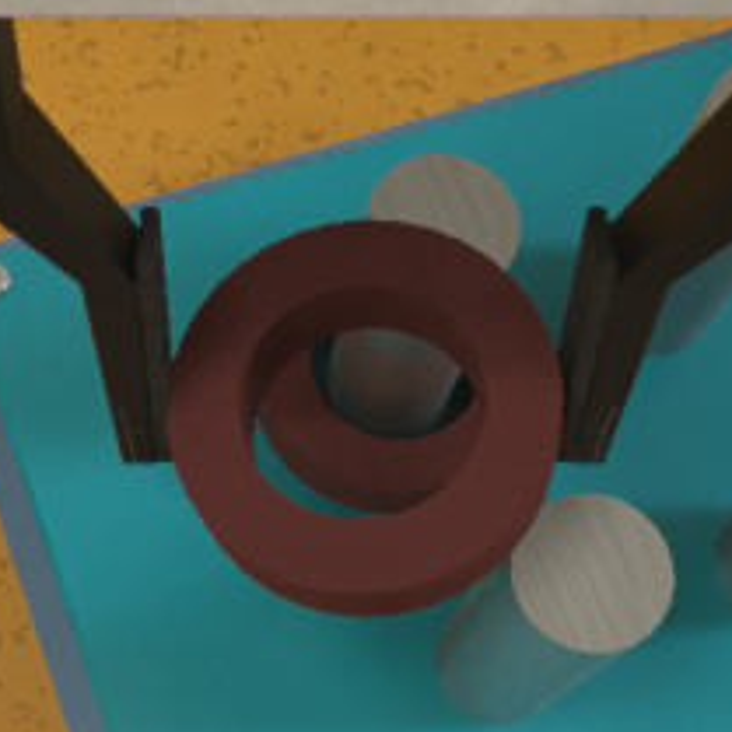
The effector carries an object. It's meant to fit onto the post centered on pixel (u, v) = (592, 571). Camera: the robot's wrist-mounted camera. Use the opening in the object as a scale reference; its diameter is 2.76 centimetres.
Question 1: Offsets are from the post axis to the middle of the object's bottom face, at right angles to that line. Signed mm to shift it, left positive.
-27.5 mm
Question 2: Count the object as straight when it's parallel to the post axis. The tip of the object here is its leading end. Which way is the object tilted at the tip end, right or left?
Right
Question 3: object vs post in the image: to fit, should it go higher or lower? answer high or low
low
